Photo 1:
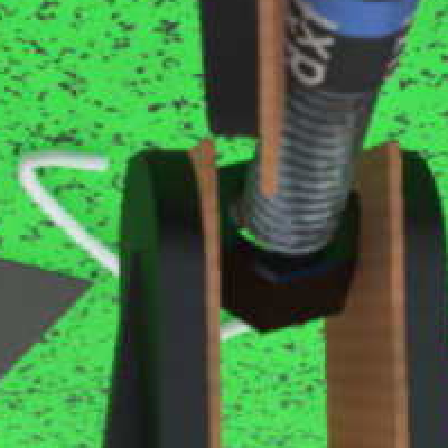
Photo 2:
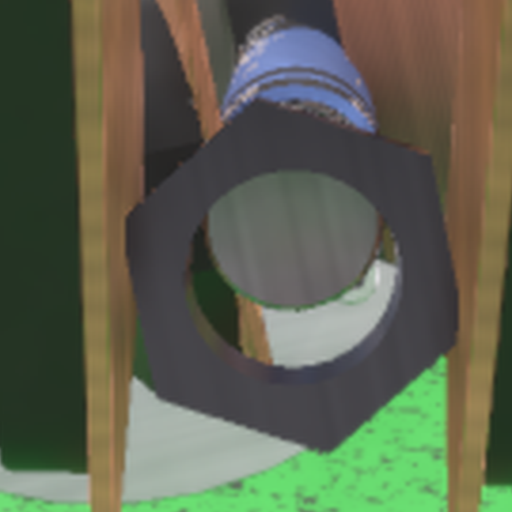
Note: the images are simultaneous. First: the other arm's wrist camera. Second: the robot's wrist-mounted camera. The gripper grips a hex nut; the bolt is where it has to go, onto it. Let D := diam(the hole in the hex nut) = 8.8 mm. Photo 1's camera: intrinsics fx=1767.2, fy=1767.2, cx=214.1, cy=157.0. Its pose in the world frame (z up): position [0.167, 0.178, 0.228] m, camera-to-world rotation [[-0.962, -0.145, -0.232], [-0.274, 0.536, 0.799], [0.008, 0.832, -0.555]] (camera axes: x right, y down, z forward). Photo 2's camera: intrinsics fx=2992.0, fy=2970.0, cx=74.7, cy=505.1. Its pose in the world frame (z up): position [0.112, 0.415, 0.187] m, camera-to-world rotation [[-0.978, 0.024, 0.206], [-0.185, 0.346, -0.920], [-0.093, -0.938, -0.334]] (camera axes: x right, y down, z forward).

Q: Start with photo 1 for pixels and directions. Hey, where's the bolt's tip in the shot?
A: (287, 217)

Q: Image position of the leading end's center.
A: (282, 211)

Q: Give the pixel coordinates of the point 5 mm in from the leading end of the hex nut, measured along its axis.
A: (272, 252)

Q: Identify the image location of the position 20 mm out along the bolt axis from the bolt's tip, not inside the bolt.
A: (246, 361)

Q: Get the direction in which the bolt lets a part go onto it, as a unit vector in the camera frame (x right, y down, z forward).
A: [0.15, -0.66, -0.74]

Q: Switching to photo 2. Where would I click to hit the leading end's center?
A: (293, 265)

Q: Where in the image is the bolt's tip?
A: (292, 223)

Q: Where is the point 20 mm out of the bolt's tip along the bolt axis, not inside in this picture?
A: (289, 288)

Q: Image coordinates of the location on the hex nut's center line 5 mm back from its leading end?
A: (292, 275)

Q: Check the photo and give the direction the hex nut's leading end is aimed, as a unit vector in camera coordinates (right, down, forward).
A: [0.07, -0.16, 0.98]

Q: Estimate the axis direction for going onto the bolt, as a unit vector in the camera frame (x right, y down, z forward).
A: [0.08, -0.21, 0.97]

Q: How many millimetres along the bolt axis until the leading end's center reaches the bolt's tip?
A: 1.2 mm

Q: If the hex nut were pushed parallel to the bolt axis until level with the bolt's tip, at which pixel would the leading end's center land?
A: (293, 261)

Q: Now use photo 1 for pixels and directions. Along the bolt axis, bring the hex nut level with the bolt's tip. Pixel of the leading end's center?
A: (285, 201)

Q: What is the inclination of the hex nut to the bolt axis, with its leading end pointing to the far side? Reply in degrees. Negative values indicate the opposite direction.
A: +3

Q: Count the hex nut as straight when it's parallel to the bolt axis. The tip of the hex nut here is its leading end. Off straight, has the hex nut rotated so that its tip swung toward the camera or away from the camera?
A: Away from the camera

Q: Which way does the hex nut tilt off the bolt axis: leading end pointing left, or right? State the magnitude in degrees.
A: left, 1°

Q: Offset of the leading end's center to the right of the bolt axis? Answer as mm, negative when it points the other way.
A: -0.5

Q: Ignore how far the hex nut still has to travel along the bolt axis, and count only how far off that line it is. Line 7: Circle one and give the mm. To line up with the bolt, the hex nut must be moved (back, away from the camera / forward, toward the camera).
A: Forward, toward the camera, 1.6 mm

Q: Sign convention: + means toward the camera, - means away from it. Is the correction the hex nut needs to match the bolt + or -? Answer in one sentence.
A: The correction is +.

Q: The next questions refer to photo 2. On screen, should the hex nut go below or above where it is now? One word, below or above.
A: above

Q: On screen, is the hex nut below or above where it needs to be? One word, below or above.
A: below
